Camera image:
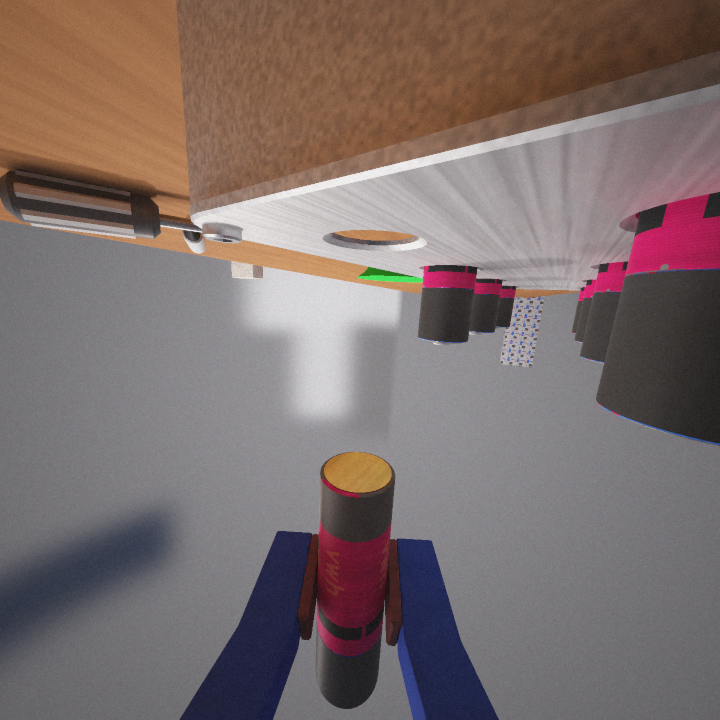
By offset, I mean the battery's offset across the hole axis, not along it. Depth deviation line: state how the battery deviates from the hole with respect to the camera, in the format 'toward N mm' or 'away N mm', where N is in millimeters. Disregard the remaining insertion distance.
toward 2.1 mm
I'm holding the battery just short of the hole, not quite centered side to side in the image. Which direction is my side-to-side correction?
Rightward.
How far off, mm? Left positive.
0.6 mm
